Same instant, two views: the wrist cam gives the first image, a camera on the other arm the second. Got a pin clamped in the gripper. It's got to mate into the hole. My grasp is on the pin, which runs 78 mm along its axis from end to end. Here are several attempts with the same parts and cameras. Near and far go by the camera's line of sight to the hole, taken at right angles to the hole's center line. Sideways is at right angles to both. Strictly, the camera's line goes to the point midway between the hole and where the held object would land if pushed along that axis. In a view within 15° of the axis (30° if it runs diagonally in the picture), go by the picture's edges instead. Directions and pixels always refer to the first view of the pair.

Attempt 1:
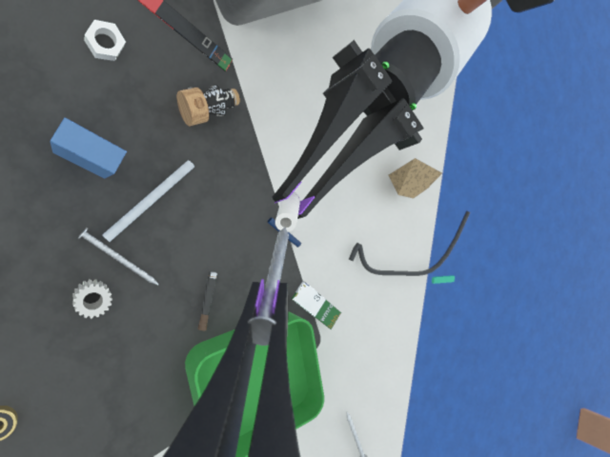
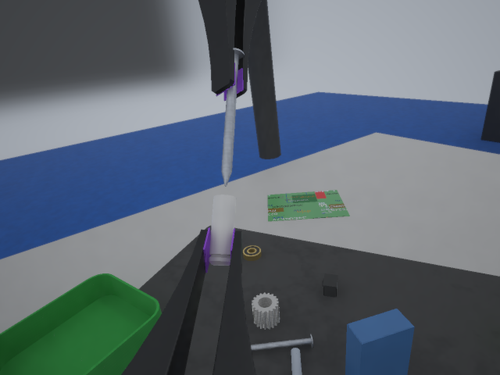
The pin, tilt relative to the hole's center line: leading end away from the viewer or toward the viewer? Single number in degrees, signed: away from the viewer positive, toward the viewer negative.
0
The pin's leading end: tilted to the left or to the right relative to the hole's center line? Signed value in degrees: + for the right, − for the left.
0
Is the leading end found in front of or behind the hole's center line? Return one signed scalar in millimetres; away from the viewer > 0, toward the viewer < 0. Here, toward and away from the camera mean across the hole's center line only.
0.0

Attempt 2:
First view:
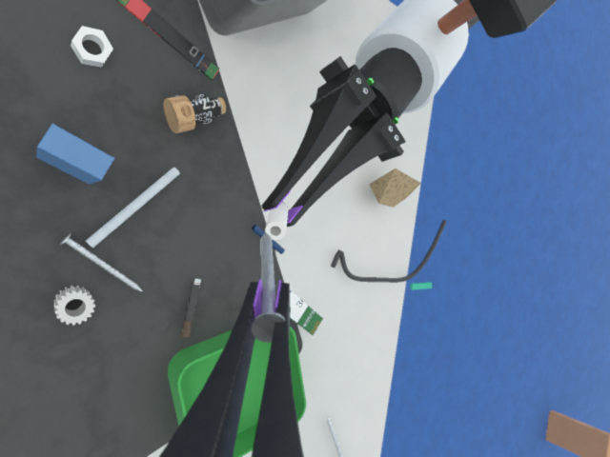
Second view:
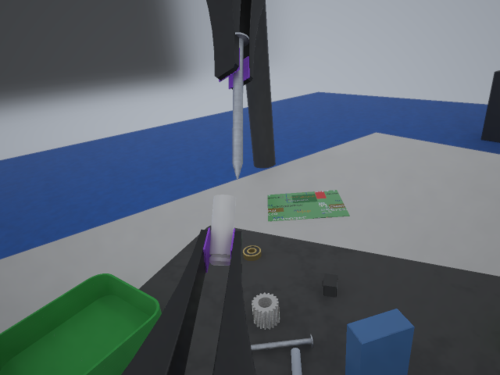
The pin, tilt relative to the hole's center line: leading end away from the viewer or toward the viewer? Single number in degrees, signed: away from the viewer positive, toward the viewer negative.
+4
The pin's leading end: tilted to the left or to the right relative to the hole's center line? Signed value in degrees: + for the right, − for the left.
-6
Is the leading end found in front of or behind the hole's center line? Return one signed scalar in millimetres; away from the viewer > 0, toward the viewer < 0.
-3.0

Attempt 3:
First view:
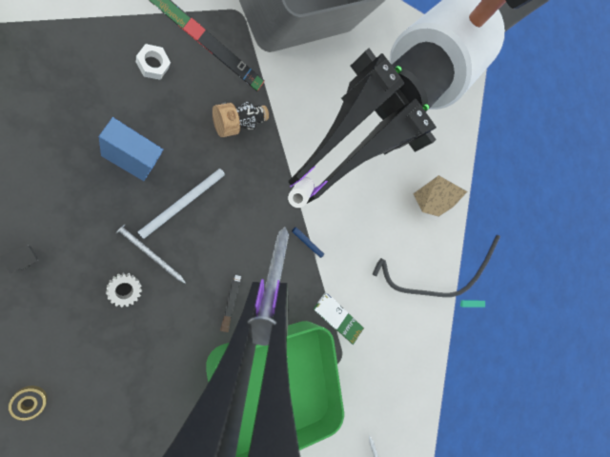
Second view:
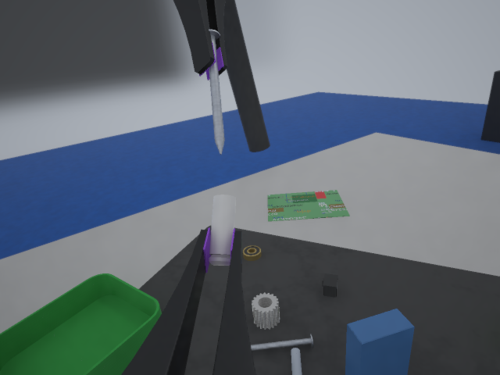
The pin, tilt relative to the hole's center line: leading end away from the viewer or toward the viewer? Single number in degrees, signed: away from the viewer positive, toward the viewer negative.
-3
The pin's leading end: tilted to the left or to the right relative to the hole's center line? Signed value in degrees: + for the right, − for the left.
-8
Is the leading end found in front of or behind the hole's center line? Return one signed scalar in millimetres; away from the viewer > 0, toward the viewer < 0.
+8.6

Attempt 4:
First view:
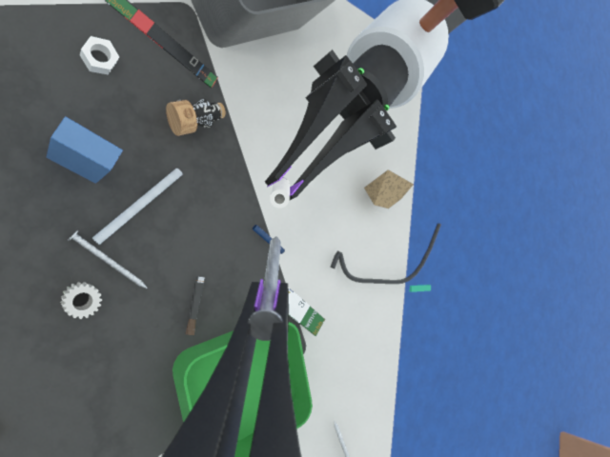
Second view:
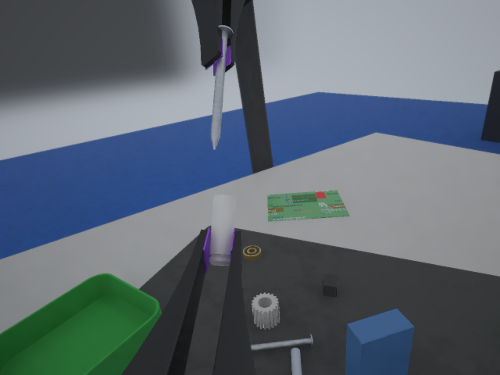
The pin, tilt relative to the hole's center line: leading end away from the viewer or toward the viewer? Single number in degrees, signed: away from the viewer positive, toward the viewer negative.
0
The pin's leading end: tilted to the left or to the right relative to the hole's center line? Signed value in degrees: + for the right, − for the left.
0
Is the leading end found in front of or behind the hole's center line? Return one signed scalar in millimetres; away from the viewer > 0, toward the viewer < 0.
+11.8

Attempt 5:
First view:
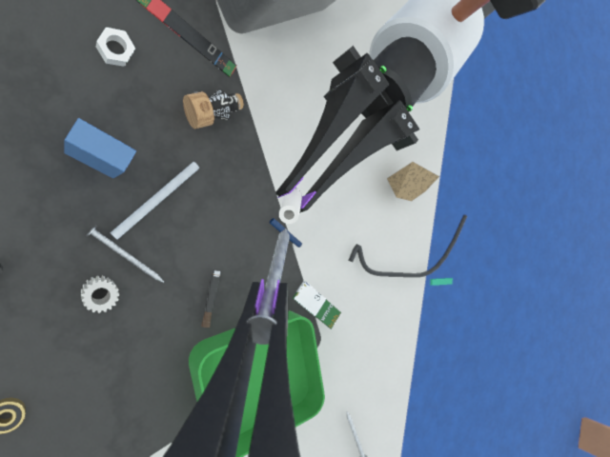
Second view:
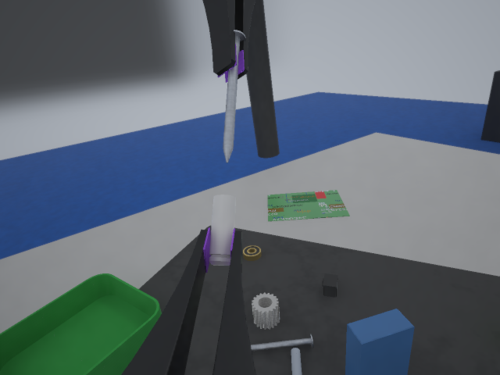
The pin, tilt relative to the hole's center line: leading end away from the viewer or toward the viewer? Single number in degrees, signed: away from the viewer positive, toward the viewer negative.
0
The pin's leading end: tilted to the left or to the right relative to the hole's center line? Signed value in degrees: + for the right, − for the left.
0
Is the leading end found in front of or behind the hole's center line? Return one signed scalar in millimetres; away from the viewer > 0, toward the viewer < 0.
+0.1

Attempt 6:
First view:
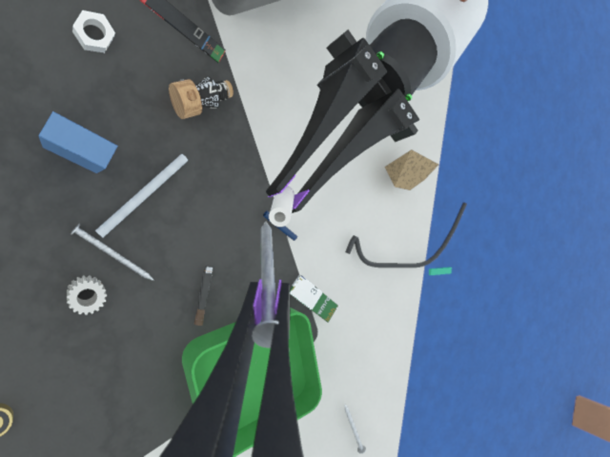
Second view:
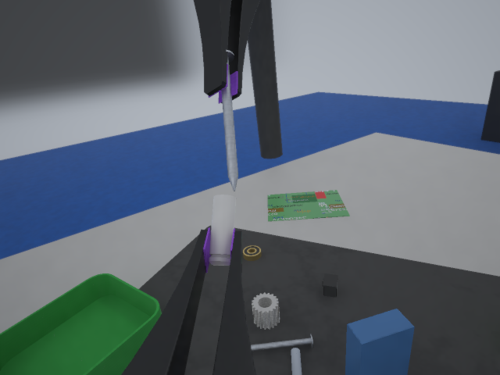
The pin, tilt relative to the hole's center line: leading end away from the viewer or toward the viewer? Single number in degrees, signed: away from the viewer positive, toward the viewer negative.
0
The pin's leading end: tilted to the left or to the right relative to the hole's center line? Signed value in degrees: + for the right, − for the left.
-9
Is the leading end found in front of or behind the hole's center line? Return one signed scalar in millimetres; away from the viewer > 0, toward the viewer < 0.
+2.2
